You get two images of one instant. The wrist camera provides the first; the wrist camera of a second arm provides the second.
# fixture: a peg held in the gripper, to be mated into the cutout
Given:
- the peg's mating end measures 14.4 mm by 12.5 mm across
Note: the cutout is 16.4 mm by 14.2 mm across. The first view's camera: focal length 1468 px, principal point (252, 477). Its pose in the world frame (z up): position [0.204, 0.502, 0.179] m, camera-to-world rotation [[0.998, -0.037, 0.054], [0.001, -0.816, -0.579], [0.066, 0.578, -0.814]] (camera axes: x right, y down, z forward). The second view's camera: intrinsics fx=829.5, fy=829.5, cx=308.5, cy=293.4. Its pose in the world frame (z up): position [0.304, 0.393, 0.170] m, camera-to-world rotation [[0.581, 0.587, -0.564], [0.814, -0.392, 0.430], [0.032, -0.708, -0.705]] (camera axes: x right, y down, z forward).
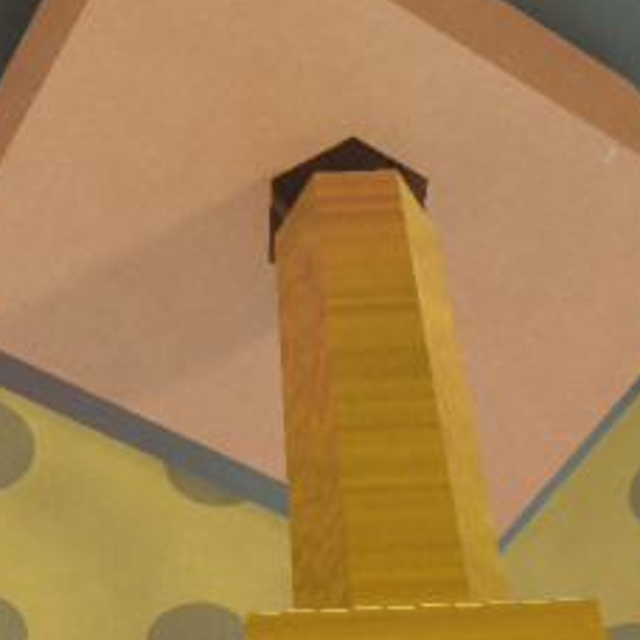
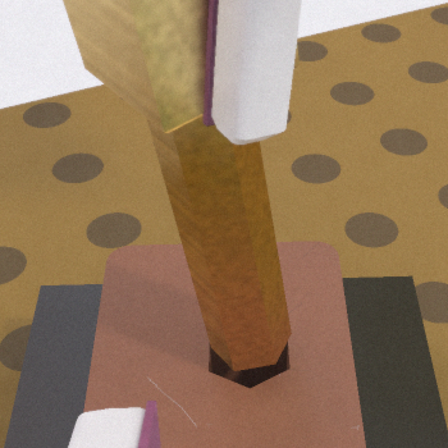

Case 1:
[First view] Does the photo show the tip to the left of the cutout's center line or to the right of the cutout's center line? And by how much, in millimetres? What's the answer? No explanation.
0.4 mm right

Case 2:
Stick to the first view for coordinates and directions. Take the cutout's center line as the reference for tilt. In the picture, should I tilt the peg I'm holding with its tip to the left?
Yes

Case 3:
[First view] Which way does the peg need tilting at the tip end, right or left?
Left

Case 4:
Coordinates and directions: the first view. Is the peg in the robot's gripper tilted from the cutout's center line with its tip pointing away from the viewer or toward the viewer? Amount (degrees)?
5.9° toward

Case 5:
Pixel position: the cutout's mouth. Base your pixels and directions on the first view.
(346, 220)

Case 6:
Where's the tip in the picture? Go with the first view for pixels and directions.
(354, 228)

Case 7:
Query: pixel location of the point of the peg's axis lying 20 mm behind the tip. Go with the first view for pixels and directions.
(371, 365)

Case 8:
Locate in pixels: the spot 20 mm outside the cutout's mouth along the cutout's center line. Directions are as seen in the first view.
(376, 329)

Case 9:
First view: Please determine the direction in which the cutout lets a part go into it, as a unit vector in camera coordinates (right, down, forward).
[-0.07, -0.58, 0.81]

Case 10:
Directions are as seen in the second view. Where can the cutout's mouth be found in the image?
(249, 352)

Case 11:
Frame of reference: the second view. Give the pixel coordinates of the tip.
(252, 343)

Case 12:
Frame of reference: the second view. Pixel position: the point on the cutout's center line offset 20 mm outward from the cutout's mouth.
(246, 271)

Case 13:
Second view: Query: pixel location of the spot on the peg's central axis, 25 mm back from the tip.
(228, 239)

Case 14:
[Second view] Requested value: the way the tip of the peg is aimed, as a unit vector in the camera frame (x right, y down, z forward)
[0.09, 0.68, 0.72]

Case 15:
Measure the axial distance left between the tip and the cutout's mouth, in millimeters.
2.6

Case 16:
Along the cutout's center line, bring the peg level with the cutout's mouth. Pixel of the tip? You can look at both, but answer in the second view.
(252, 352)

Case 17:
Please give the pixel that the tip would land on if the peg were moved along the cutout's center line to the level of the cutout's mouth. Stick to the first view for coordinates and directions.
(350, 216)

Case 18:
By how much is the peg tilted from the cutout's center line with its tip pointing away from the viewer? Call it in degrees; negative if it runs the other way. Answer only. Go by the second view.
1.3

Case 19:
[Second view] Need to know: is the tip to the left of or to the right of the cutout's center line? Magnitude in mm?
0.6 mm right
